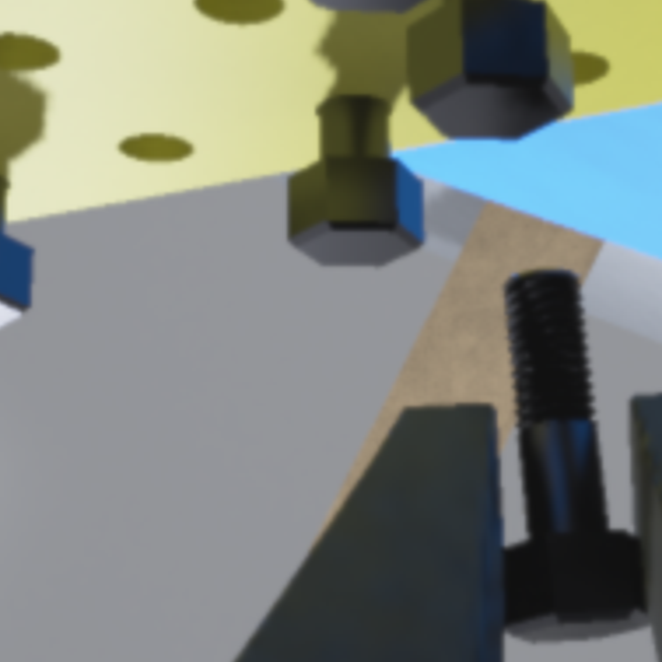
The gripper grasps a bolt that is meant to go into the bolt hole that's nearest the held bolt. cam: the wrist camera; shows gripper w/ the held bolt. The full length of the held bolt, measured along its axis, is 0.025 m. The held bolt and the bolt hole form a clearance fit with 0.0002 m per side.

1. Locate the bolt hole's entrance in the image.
x=569, y=69
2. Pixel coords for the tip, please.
x=541, y=281
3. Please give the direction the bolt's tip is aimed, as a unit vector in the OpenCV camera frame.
[-0.09, -0.92, 0.37]
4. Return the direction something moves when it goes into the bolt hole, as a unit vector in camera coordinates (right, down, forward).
[-0.04, -0.94, 0.34]
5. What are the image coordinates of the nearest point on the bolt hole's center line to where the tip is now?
x=583, y=275
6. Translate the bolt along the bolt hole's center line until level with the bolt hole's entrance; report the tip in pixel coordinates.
x=529, y=75
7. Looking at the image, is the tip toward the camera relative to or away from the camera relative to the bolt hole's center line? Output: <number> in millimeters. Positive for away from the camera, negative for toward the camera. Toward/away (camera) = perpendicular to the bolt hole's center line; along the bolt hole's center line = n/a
1
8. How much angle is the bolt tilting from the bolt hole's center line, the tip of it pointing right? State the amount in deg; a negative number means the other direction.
-2.8
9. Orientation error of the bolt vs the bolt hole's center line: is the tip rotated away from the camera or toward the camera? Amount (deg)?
away, 2.0°
